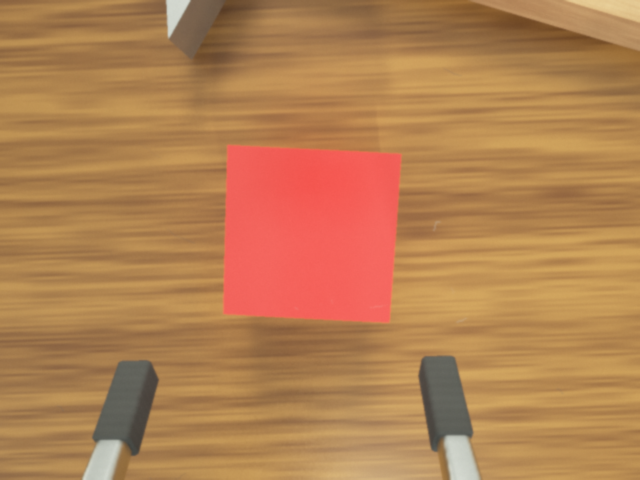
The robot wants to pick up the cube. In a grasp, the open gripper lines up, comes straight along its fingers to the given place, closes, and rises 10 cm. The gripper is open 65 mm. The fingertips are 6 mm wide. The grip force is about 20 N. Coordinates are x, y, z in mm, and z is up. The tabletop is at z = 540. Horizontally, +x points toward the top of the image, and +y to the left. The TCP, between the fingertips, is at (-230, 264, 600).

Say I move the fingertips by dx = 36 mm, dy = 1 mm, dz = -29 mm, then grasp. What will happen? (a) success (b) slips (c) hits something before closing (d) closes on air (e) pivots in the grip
a
